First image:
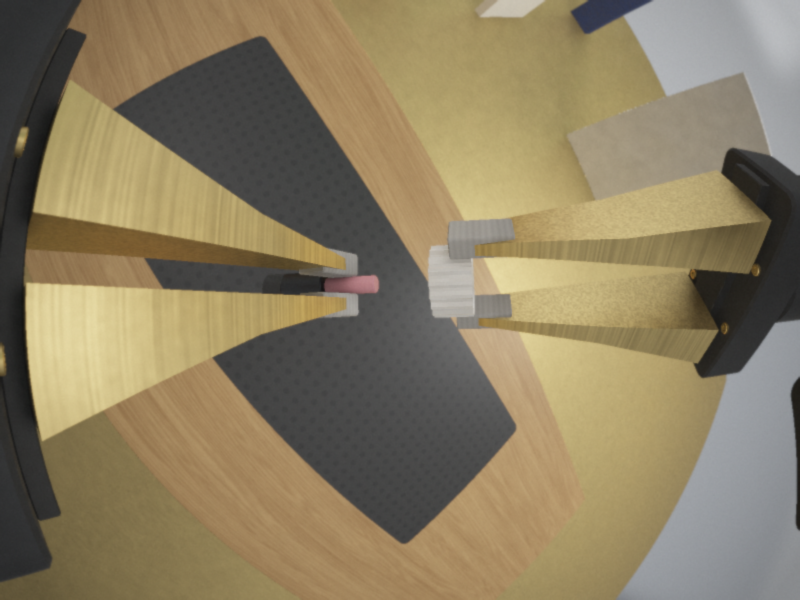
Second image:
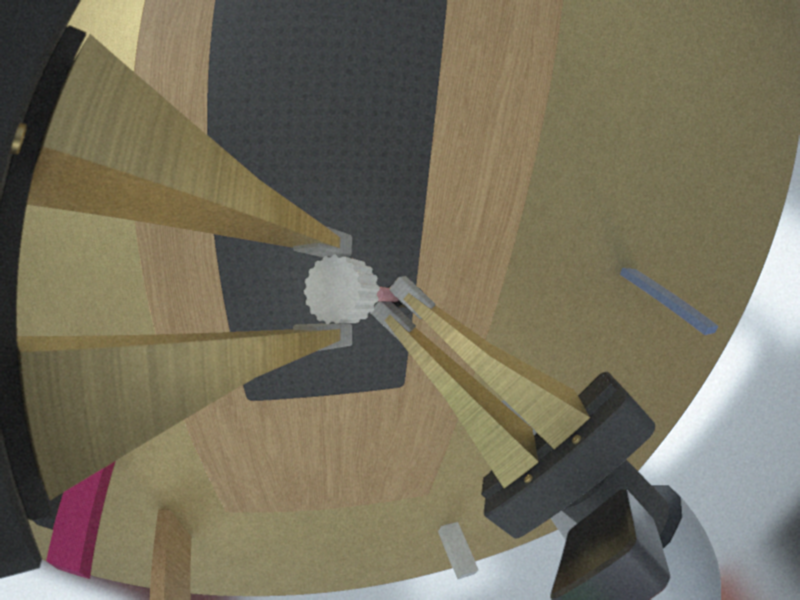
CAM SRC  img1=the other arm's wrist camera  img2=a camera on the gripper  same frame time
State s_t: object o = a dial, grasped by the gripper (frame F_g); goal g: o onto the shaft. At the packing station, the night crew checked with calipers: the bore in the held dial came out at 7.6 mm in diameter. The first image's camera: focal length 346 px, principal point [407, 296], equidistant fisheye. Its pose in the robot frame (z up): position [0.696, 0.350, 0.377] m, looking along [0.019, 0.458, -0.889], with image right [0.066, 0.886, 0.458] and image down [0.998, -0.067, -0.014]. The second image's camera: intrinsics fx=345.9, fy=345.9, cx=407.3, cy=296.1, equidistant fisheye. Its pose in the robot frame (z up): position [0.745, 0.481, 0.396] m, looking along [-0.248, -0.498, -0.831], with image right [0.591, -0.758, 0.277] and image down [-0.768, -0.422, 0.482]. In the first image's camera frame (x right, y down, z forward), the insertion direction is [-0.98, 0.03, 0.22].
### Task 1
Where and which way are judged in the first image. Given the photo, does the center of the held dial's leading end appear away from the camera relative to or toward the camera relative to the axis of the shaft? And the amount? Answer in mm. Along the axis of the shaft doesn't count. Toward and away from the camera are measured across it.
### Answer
0.0 mm
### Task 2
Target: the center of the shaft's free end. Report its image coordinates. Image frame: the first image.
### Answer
[376, 284]
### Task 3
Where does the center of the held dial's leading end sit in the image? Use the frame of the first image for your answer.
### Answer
[433, 281]
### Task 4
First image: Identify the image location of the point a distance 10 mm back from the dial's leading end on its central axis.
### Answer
[458, 280]
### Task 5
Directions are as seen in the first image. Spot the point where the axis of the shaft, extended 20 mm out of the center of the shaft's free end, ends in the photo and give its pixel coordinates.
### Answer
[423, 282]
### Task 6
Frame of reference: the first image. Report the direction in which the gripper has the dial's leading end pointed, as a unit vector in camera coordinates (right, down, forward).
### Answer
[-0.98, 0.03, 0.22]
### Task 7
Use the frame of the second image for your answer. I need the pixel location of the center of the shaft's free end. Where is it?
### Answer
[376, 293]
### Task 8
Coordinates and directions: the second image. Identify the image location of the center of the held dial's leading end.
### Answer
[351, 291]
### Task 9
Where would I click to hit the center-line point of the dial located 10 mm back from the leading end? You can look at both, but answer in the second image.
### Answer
[338, 289]
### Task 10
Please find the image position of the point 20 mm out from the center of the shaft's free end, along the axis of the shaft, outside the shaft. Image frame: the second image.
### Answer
[356, 291]
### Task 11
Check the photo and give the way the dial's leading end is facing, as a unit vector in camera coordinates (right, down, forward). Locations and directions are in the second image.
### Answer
[0.39, 0.04, 0.92]
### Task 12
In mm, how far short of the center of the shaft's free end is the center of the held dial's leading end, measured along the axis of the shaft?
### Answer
24.3 mm
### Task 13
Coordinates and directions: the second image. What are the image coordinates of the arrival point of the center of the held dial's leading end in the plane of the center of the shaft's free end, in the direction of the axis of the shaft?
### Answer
[376, 293]
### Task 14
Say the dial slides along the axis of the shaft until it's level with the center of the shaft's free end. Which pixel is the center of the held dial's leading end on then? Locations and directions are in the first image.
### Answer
[376, 284]
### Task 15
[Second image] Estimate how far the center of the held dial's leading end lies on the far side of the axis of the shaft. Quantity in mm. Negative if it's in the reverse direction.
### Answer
0.0
